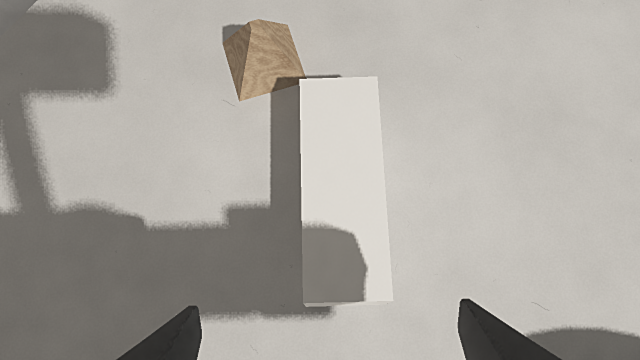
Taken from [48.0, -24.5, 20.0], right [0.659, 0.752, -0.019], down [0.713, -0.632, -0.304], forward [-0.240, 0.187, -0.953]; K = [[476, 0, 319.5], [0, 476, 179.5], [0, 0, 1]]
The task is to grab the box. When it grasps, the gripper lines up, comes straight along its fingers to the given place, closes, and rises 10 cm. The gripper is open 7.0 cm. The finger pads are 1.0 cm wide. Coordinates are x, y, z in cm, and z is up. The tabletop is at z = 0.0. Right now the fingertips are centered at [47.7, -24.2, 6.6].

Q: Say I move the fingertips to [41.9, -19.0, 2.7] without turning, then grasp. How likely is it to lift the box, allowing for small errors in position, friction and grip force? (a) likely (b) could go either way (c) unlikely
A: b

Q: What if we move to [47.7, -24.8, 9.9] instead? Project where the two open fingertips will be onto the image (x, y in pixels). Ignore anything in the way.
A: [136, 334] and [482, 325]

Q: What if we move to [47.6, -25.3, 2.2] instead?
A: [206, 341] and [403, 336]

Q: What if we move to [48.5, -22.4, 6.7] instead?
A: [269, 299] and [528, 292]

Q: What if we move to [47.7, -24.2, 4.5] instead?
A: [217, 321] and [441, 316]

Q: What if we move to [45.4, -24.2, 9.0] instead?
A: [114, 239] and [411, 231]
